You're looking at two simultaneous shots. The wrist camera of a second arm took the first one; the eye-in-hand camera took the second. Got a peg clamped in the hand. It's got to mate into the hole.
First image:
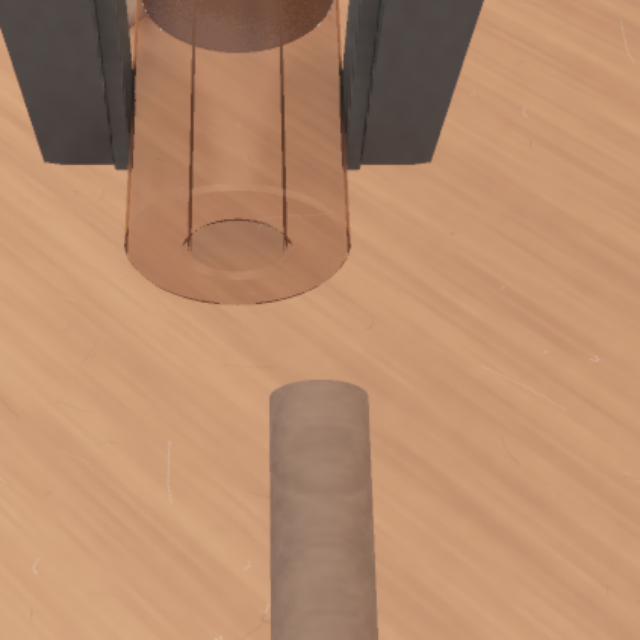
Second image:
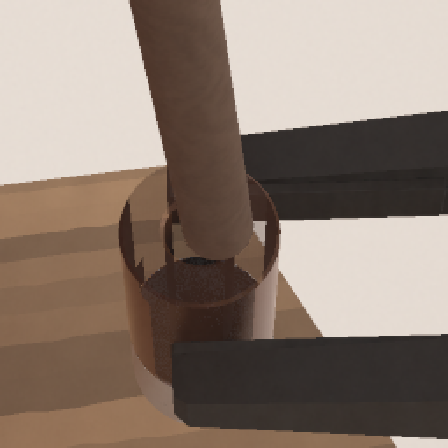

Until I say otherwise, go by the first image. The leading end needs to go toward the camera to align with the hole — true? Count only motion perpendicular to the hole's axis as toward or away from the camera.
No

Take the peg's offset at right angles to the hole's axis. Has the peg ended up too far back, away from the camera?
No

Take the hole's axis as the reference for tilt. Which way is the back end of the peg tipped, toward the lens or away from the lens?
Away from the lens

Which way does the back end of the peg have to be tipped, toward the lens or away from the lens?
Toward the lens

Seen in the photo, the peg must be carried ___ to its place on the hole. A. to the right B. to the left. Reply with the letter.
B

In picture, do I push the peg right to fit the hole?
No
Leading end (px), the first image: [318, 398]
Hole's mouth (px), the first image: [237, 251]
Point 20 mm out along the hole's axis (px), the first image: [237, 480]
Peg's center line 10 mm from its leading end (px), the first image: [321, 528]
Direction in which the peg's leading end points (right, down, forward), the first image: [0.00, -0.88, 0.47]
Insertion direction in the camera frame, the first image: [0.00, -0.84, 0.54]
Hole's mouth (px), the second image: [199, 230]
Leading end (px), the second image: [217, 227]
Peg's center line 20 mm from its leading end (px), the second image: [201, 139]
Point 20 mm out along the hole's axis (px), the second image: [198, 150]
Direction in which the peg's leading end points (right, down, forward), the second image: [0.13, 0.54, 0.83]
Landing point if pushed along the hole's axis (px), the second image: [217, 280]
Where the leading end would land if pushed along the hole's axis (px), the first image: [313, 239]

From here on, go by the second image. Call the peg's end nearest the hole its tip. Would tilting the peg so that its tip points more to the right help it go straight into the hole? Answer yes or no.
no

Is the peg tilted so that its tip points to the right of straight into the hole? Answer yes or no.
yes

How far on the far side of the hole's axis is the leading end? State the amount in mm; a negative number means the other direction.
-6.1

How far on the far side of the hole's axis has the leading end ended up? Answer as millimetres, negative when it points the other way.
-6.1
